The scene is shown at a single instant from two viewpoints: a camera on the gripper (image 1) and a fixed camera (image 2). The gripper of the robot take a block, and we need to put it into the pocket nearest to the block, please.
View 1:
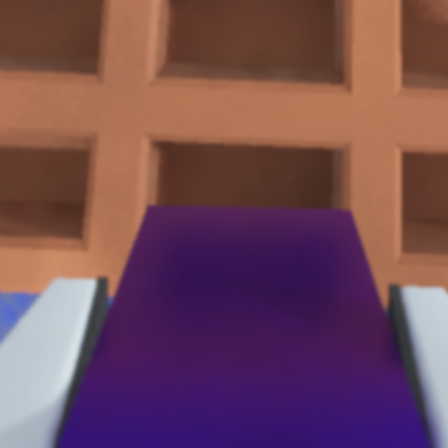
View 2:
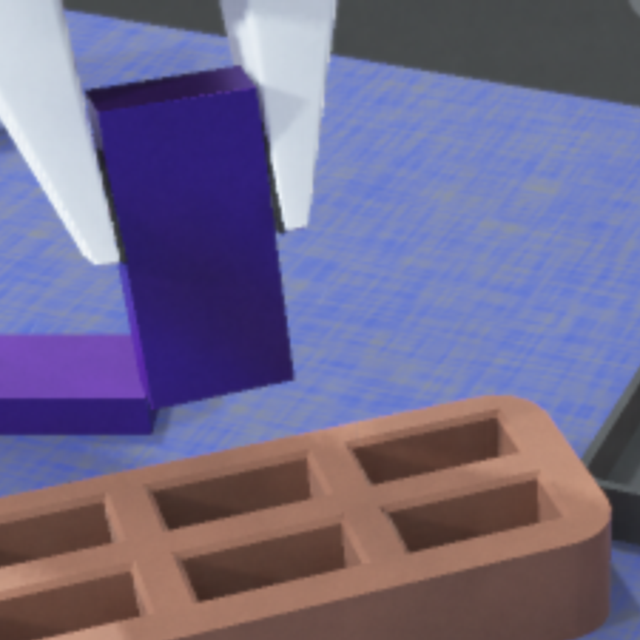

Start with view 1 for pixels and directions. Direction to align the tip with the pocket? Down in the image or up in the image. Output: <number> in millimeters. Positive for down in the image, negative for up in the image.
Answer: 1
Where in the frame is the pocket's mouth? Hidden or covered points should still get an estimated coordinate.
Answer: (244, 196)
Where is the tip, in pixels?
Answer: (248, 249)
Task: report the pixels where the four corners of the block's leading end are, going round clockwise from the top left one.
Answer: (147, 204), (351, 209), (351, 296), (142, 291)
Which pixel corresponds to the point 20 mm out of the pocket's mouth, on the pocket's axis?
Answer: (242, 237)
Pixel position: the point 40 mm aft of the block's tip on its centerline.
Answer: (245, 410)
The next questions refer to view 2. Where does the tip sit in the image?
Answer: (218, 382)
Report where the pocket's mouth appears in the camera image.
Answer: (238, 489)
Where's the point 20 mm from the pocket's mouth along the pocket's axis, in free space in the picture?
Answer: (226, 409)
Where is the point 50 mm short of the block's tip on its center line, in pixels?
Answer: (180, 150)
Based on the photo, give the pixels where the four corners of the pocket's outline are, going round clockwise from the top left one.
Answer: (150, 486), (305, 453), (326, 491), (167, 527)
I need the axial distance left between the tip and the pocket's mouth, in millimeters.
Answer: 27 mm
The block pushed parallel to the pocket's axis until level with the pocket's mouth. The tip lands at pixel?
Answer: (234, 491)
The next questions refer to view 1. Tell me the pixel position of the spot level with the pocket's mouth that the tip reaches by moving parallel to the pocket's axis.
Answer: (249, 193)
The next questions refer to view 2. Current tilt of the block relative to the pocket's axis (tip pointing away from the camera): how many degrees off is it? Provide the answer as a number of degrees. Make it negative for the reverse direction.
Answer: -1.1
